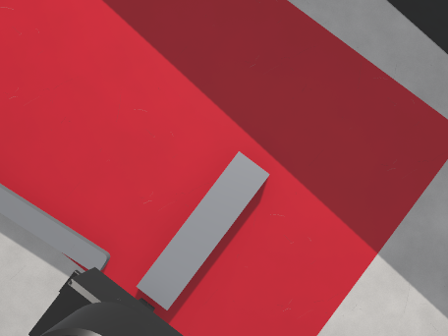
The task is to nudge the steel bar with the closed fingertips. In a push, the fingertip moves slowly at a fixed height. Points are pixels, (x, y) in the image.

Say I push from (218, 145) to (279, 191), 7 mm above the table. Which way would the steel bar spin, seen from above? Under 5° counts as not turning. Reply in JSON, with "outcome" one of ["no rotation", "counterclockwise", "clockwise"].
{"outcome": "clockwise"}
